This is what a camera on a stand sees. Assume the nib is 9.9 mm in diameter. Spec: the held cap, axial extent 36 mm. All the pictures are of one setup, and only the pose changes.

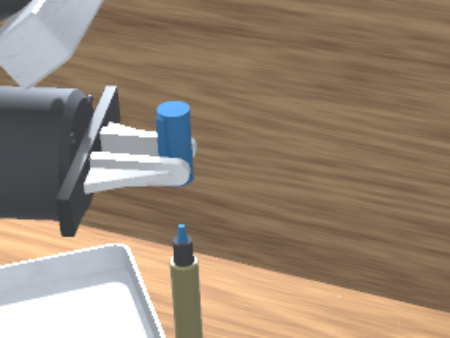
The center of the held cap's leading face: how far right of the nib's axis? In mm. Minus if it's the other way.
0.0
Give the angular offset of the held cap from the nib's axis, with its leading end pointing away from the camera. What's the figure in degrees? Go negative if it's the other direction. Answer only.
0
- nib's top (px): (181,225)
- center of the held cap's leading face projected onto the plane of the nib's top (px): (181,225)

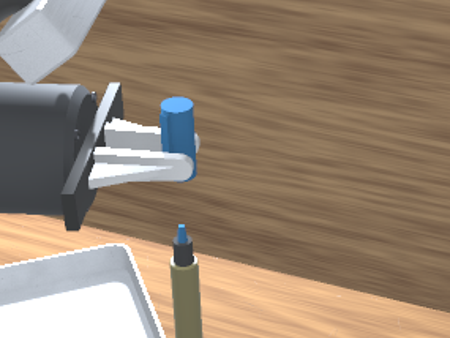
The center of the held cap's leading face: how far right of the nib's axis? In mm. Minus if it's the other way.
1.6
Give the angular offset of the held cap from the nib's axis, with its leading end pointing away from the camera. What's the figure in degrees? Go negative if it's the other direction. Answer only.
0
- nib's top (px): (181,225)
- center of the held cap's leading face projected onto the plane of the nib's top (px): (184,220)

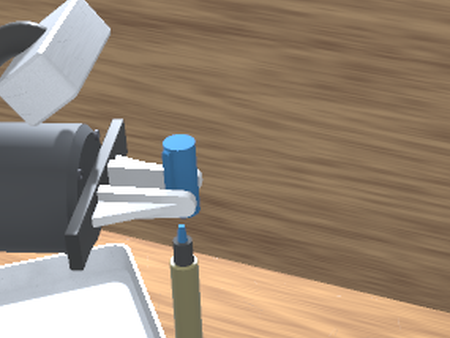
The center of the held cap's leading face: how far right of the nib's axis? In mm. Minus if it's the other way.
2.0
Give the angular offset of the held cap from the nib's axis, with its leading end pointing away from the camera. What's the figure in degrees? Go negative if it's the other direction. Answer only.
-1
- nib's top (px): (181,225)
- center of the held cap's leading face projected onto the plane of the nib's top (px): (186,229)

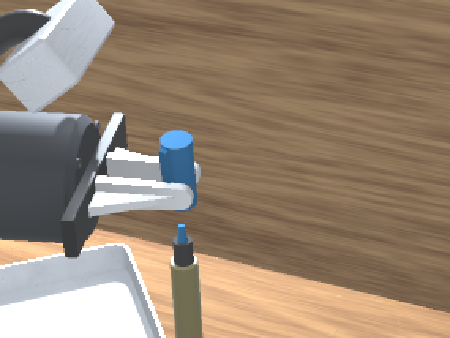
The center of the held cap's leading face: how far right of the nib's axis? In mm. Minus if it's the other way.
1.2
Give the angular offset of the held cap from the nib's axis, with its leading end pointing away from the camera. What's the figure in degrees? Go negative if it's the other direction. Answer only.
6
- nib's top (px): (181,225)
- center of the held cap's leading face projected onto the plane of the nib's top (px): (183,224)

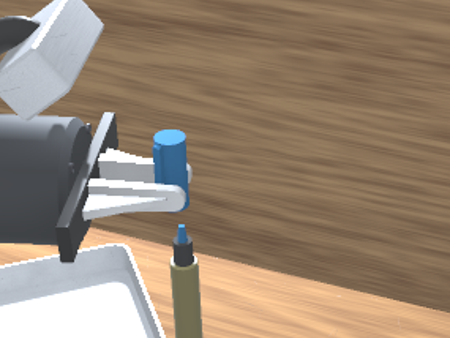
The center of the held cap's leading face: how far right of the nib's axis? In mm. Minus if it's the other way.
-2.6
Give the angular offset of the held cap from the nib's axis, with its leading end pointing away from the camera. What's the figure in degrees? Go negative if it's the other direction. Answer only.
-1
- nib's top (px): (181,225)
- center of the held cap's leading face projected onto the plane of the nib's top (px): (175,220)

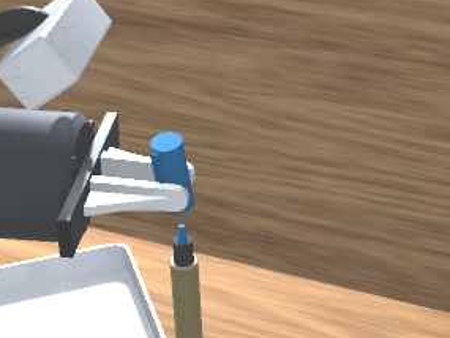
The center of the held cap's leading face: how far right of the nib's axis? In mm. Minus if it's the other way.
-0.2
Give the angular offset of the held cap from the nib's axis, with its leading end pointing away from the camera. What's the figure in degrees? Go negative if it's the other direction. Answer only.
5
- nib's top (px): (181,225)
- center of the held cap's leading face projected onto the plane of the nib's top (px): (181,226)

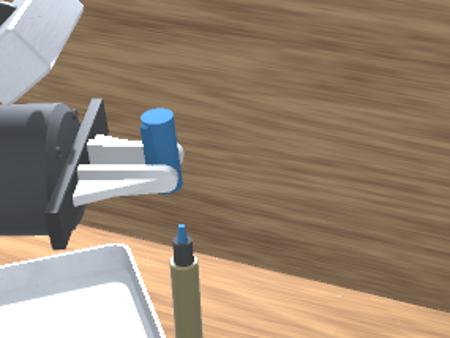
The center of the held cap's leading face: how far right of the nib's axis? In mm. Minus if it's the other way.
-5.1
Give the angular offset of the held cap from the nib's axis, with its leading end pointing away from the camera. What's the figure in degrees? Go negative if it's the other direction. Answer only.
-1
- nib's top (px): (181,225)
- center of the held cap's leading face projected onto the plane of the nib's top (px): (170,227)

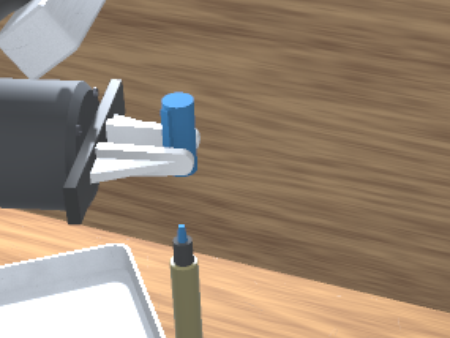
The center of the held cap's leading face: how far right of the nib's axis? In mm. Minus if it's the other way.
2.1
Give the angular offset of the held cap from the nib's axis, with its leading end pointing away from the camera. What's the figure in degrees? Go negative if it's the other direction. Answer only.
0
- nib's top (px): (181,225)
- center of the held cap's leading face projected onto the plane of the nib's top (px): (185,213)
